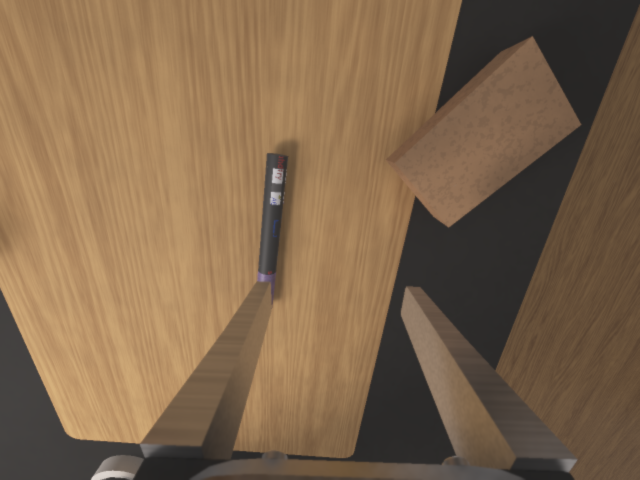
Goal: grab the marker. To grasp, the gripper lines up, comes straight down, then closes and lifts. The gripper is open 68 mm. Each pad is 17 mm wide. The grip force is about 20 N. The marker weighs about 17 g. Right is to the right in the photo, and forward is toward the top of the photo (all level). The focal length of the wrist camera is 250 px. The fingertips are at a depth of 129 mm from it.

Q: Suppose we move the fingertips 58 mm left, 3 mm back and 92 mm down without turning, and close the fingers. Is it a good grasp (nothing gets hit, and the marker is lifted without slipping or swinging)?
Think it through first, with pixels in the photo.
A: Open fingertips: (225, 235) and (303, 238)
Their height above the table: 6 mm
Way in: clear.
The fingers overlap it by 10 mm from their tips.
Width at the pads: 16 mm
Once gripped, the pads press on it head-on.
Weight: about 17 g
Center of mass: (269, 240), 2 mm horizontally from the middle of where it's gripped
The pads can hold that.
Answer: Yes
